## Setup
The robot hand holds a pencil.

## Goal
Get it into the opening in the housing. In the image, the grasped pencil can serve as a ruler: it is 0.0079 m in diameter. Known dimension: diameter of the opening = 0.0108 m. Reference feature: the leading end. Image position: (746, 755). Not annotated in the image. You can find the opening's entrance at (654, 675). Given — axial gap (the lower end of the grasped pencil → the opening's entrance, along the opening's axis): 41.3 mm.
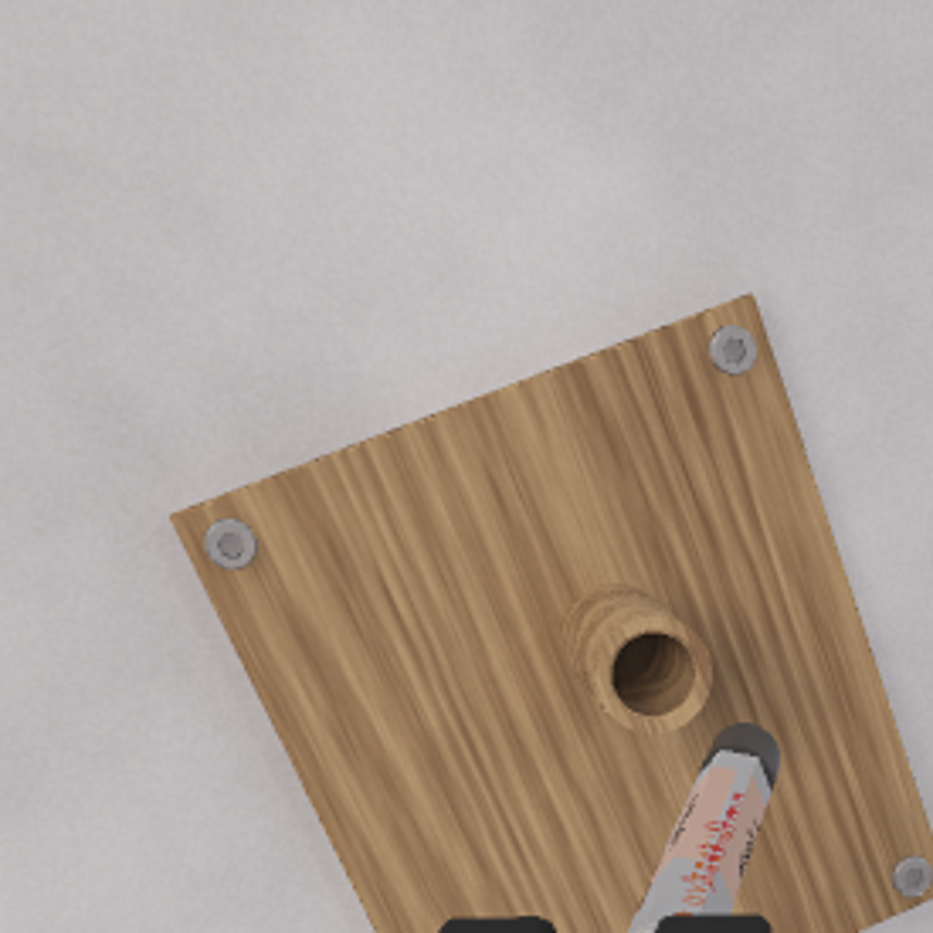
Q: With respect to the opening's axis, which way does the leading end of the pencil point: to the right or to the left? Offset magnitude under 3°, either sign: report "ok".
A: Right
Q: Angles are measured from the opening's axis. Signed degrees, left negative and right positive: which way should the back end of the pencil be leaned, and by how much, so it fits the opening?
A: +21.8°
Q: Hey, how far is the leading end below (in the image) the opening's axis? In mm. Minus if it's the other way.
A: 0.3
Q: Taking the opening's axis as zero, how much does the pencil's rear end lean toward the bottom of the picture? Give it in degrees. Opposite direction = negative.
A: 2.1
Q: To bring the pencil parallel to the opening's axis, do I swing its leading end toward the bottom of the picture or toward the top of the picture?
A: Down
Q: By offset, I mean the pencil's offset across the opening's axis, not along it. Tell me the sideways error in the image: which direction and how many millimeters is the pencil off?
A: Right, 0.9 mm
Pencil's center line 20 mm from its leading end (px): (723, 813)
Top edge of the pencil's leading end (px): (745, 729)
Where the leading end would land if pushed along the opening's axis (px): (662, 677)
